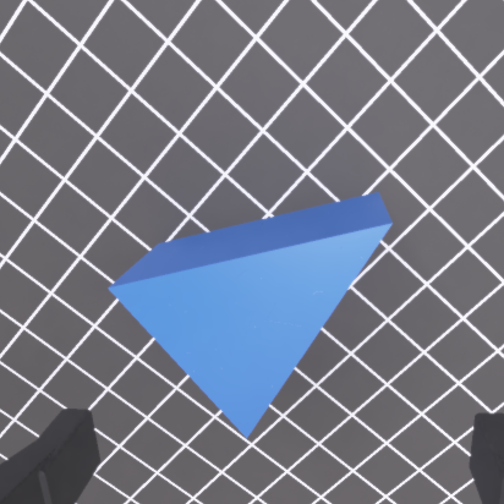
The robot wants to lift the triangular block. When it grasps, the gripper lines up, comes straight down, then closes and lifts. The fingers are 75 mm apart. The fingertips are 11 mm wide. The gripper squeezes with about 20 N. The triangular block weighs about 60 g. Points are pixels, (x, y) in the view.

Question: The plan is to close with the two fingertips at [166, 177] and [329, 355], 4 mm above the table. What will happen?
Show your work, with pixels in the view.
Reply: Way in: clear.
The fingers overlap it by 34 mm from their tips.
Width at the pads: 43 mm
Once gripped, the pads press on it about 25° from head-on.
Weight: about 60 g
Center of mass: [257, 293], 2 mm horizontally from the middle of where it's gripped
The pads can hold that.
Answer: It's held firmly, and lifts cleanly.
